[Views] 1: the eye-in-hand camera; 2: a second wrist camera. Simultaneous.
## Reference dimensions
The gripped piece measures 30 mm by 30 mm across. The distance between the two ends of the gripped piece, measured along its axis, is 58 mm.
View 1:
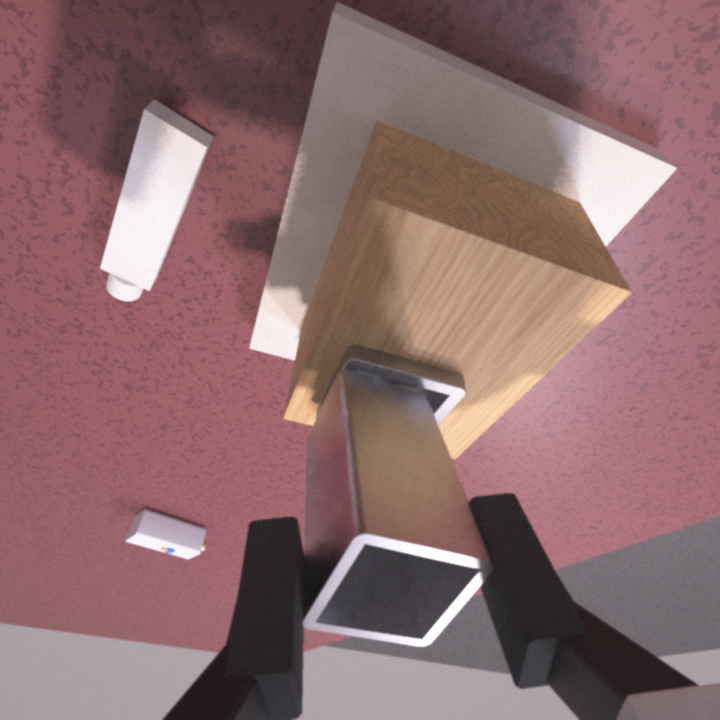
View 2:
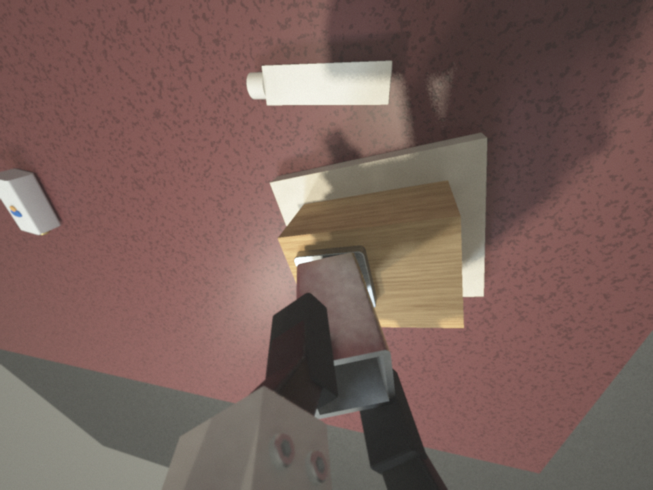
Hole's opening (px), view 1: (386, 410)
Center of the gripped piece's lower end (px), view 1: (366, 420)
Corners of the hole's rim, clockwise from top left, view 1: (357, 370), (450, 395), (409, 443), (328, 423)
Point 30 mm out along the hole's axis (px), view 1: (385, 497)
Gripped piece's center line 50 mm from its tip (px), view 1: (390, 562)
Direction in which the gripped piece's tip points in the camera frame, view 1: [-0.09, -0.49, 0.87]
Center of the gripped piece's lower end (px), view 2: (330, 281)
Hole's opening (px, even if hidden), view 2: (335, 283)
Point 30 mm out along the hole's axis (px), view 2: (320, 326)
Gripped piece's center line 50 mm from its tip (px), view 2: (345, 366)
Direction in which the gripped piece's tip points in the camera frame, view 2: [-0.09, -0.49, 0.87]
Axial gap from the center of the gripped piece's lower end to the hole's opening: 0.66 cm
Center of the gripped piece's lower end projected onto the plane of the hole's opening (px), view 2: (333, 273)
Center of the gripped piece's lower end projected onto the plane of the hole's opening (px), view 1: (367, 403)
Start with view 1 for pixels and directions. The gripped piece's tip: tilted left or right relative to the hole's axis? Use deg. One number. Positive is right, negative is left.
-8
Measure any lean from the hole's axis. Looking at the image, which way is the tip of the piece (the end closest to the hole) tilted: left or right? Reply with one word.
left
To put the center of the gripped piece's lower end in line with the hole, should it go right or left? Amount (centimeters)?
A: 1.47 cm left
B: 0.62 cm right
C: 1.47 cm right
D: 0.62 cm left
B
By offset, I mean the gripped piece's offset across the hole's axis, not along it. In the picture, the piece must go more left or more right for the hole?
More right
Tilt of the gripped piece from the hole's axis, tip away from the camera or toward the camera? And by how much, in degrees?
Away, 18°
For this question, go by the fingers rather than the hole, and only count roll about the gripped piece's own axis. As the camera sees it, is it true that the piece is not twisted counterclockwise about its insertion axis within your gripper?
Yes
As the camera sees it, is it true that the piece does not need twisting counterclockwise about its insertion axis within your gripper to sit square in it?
No
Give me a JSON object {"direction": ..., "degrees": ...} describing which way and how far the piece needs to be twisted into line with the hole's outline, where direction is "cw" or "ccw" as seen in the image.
{"direction": "ccw", "degrees": 5}
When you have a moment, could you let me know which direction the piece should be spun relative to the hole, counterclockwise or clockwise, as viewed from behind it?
Counterclockwise
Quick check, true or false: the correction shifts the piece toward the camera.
False
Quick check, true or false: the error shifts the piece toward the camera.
True
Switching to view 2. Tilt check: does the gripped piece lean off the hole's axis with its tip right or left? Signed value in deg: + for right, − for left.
-18
